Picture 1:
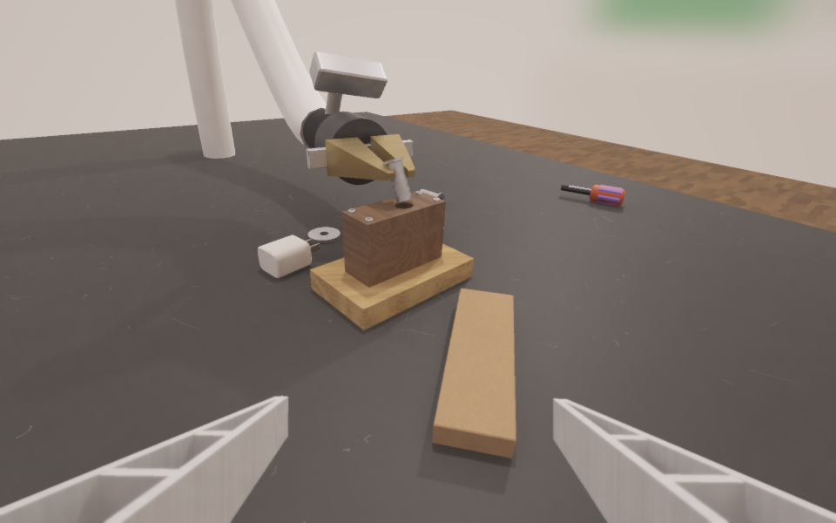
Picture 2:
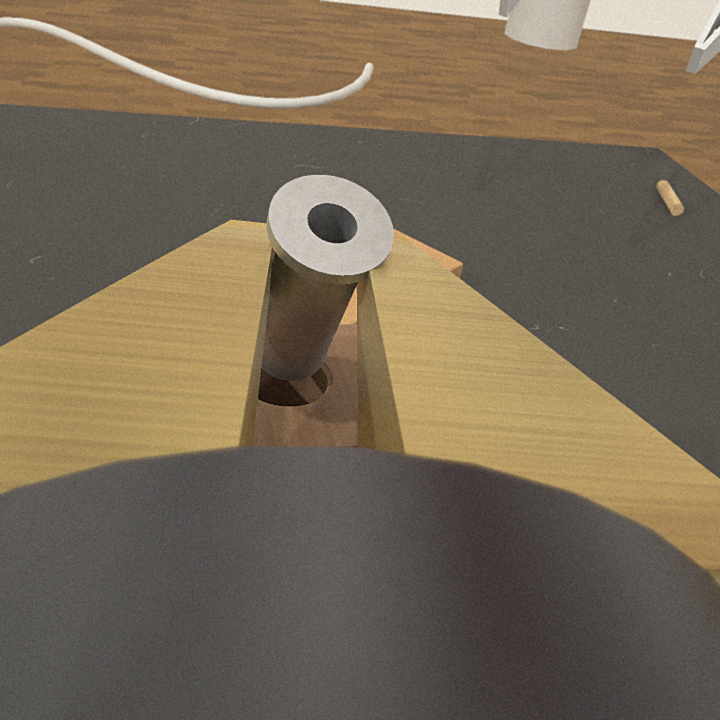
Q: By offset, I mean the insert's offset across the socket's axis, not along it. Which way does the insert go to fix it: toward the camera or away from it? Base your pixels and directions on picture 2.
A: Toward the camera, 1.7 mm.
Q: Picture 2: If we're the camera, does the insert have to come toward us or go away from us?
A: toward us
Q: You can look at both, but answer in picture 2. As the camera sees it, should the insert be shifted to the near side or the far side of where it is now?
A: the near side
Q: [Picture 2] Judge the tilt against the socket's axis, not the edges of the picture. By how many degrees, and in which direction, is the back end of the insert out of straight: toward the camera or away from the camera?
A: 22°, toward the camera
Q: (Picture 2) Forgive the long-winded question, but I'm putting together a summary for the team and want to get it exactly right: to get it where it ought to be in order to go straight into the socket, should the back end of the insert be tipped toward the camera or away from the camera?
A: Away
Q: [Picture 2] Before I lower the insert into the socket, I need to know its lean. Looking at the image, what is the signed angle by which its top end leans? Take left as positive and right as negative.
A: -7°
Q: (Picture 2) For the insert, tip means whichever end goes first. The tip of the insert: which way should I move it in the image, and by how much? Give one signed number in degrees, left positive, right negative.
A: -7°
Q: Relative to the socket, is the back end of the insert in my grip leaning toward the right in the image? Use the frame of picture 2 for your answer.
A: Yes
